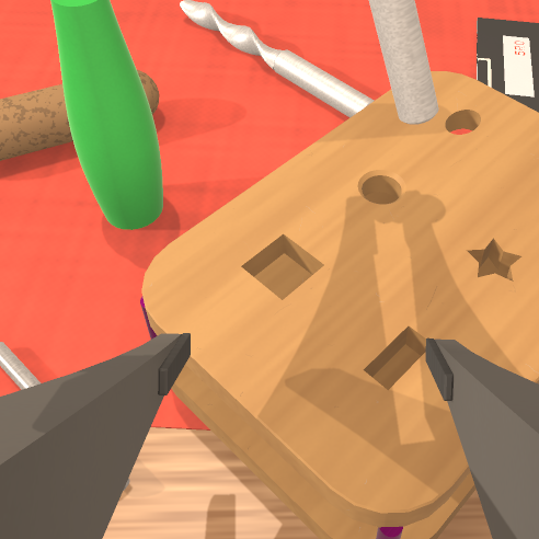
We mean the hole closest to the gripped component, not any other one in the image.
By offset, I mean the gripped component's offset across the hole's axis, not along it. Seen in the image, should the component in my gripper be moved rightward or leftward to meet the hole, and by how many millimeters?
Leftward, 7.6 mm
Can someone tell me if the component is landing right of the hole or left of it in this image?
It's landing right of it.
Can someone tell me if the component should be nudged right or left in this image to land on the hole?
It should be nudged left.
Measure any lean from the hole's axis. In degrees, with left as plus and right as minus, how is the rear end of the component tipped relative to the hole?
+18°
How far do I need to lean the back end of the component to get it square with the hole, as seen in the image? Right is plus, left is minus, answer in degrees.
18°
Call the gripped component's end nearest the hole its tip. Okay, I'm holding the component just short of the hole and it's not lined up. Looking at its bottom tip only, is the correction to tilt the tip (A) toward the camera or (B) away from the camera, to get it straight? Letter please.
B
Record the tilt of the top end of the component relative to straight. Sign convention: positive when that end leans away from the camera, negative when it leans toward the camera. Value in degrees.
11°
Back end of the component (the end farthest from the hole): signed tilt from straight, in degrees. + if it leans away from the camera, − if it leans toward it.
11°
